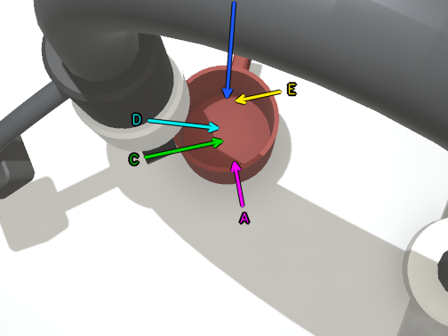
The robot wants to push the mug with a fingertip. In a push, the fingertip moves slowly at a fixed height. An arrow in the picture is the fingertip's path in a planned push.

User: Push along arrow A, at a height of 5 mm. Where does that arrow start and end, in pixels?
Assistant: From (242, 205) to (234, 163)

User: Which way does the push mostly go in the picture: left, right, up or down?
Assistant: up

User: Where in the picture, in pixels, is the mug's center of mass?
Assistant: (227, 123)

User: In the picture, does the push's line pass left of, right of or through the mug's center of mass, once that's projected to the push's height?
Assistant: Through it

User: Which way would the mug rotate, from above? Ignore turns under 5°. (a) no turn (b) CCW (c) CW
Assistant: a
